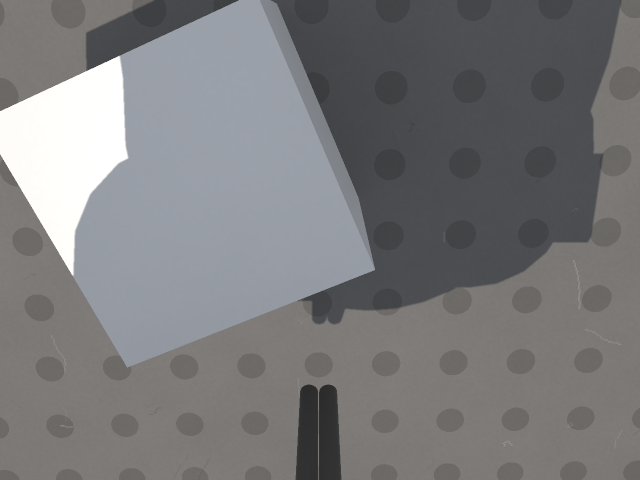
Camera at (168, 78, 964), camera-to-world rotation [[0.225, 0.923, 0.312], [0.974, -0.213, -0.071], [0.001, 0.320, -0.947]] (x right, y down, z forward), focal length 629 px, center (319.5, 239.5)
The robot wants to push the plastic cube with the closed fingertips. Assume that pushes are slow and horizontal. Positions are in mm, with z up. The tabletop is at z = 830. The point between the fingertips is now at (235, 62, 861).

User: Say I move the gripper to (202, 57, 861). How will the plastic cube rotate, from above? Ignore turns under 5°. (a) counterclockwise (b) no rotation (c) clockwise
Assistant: b

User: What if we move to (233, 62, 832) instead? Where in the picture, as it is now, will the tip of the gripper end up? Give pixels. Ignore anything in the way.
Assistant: (317, 329)

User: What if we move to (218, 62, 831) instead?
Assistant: (302, 268)
